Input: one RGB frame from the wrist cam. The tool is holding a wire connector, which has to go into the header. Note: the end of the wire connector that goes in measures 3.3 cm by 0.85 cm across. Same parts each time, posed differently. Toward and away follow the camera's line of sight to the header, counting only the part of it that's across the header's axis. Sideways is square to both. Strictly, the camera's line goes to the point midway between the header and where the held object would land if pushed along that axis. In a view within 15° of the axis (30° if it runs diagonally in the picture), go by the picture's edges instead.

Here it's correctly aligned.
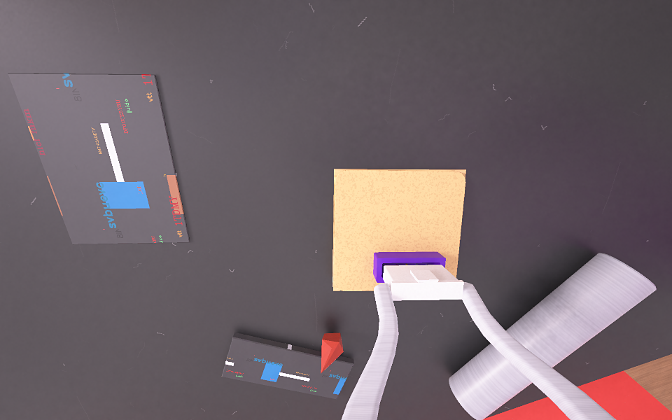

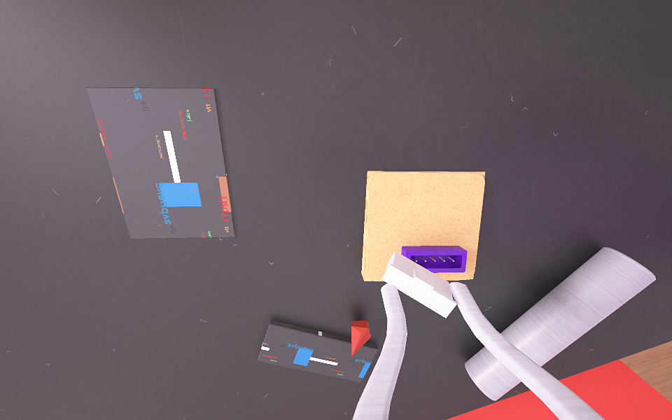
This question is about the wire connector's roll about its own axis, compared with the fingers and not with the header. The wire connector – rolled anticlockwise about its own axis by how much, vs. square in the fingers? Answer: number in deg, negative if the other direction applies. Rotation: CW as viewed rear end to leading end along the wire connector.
-26
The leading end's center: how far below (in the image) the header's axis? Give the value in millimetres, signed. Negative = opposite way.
-2
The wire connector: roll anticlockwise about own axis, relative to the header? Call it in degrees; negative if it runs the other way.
-26
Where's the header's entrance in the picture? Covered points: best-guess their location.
(436, 261)
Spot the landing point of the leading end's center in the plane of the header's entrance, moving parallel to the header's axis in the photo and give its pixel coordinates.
(406, 258)

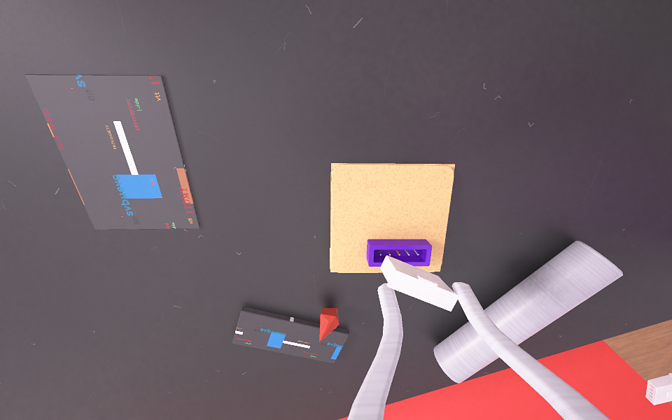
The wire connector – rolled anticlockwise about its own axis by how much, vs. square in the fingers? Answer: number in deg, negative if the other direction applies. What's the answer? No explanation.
-23
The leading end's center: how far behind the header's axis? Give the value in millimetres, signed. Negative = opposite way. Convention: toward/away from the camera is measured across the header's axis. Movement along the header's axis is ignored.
0
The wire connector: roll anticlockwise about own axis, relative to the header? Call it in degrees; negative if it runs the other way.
-23
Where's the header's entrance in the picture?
(400, 255)
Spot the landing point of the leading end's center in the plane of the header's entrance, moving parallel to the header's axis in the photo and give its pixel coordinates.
(400, 256)

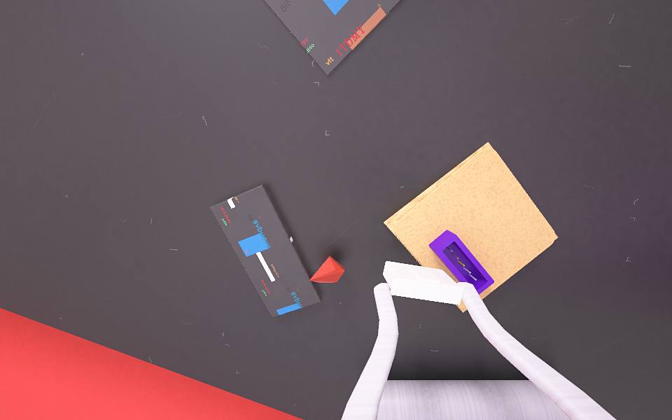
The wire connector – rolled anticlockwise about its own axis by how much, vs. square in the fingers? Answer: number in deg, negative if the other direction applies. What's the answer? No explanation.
-10
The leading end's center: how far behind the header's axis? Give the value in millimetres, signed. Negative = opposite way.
-21
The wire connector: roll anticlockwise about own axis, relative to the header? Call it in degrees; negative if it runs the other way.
38
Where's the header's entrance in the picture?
(465, 266)
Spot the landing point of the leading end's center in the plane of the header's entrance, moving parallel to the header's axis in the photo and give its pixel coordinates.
(411, 270)

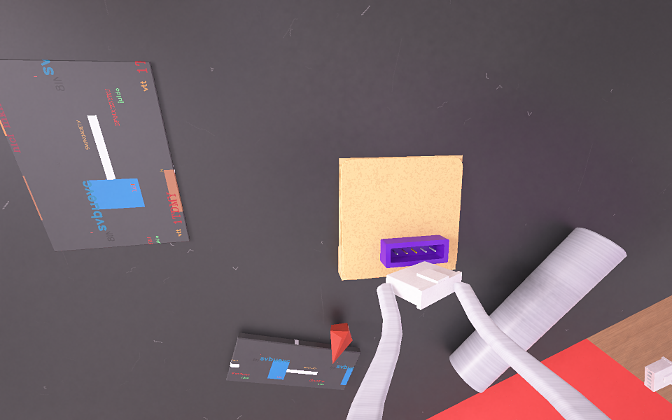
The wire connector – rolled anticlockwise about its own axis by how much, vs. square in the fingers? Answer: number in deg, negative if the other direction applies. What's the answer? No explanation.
0
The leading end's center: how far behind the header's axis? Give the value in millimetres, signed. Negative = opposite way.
-4
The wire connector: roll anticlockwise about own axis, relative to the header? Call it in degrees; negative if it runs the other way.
-2
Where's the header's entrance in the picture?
(417, 253)
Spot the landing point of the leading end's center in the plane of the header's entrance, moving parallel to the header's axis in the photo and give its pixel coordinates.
(398, 266)

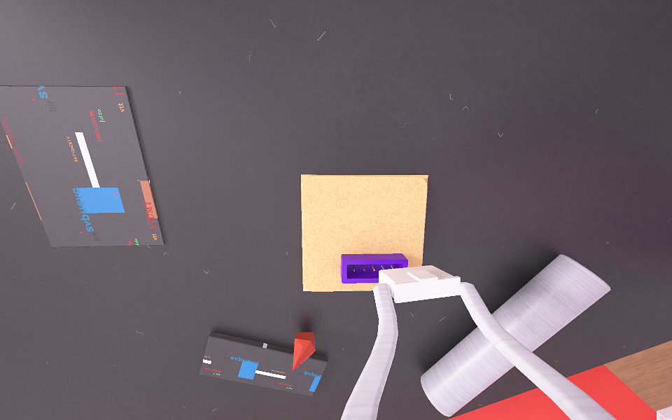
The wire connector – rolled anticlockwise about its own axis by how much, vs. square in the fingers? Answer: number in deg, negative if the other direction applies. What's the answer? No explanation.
1
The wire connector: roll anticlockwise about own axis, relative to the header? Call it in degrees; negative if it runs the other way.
0
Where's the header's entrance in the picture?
(374, 271)
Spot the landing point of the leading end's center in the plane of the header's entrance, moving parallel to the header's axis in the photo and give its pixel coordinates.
(400, 267)

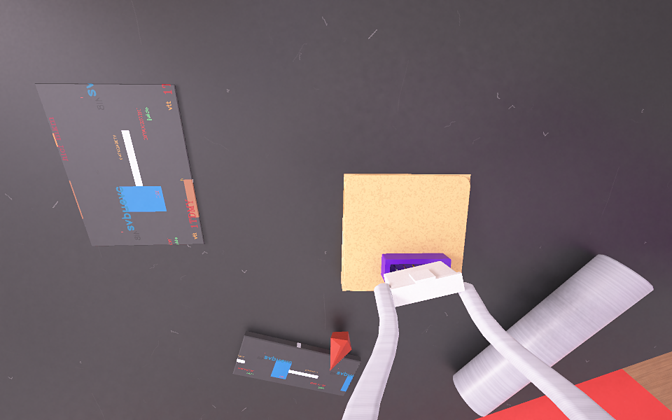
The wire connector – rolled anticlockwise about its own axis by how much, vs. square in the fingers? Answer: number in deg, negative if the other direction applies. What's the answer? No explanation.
13
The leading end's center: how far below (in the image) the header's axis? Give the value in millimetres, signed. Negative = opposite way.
-2
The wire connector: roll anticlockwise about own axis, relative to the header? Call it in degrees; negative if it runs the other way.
13
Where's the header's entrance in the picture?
(417, 270)
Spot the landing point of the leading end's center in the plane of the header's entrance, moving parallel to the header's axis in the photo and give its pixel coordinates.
(409, 268)

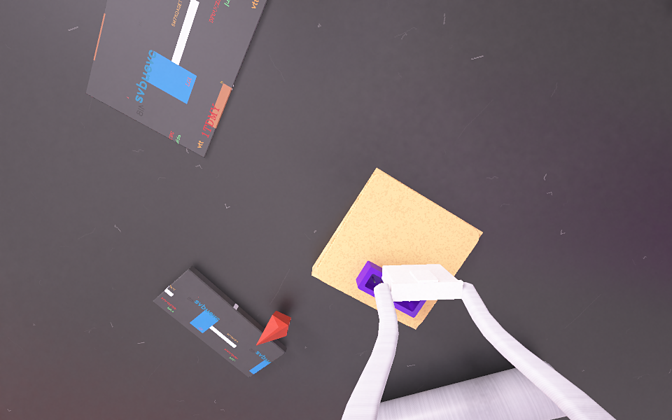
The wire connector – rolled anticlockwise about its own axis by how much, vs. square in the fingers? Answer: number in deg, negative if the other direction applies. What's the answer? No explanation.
0
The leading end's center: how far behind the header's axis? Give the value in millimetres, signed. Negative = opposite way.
-7
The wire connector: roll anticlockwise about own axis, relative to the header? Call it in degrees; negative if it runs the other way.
30
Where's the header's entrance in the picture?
(393, 293)
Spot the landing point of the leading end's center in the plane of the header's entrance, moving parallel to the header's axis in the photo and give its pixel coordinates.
(410, 270)
